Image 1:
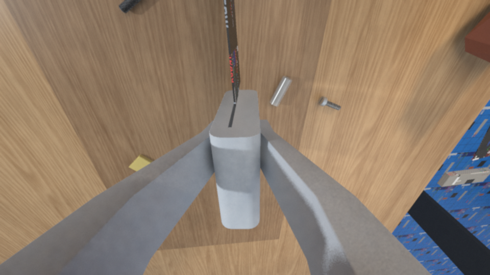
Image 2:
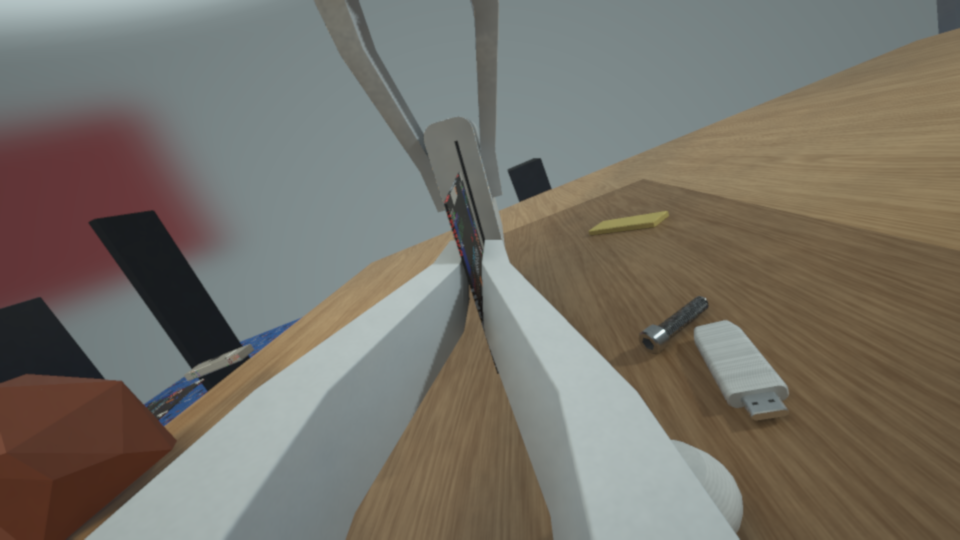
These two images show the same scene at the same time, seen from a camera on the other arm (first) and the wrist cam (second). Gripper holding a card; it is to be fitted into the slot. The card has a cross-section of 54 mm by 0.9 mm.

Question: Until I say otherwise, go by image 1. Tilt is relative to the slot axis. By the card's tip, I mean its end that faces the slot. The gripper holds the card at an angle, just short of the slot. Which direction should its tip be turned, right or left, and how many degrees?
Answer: Left, 2 degrees
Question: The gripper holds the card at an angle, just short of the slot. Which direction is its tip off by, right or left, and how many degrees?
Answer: Right, 2 degrees
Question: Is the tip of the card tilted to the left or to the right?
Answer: The tip is tilted to the right.
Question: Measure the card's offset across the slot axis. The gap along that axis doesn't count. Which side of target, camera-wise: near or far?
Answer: Far.
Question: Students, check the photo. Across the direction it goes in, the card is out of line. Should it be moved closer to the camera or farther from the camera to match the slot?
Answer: Closer
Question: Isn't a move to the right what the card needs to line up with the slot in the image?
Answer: No
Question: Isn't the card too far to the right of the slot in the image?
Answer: Yes
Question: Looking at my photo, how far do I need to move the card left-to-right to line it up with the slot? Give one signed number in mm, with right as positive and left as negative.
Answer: -2.8 mm
